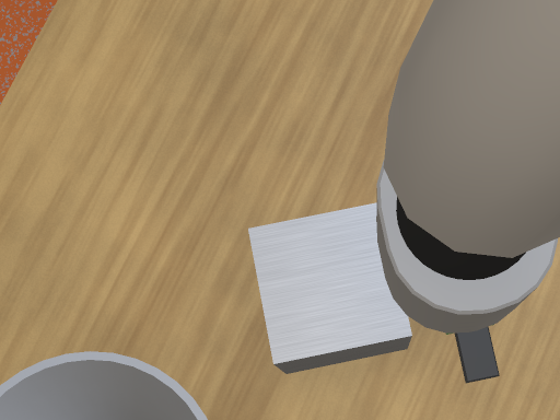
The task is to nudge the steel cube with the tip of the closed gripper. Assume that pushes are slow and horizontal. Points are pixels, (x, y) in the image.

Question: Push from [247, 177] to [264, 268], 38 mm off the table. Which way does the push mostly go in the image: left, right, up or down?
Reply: down

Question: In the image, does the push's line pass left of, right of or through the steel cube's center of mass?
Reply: Left of it

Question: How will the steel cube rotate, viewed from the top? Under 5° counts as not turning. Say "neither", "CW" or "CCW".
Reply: CCW
